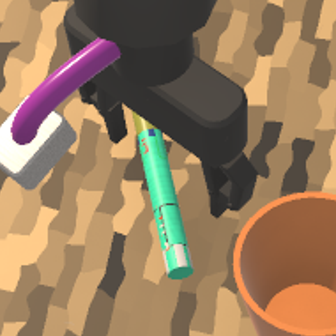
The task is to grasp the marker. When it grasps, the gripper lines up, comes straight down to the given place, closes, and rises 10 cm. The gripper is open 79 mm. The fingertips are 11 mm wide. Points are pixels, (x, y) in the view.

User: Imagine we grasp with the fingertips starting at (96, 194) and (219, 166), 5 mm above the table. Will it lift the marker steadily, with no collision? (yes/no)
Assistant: yes
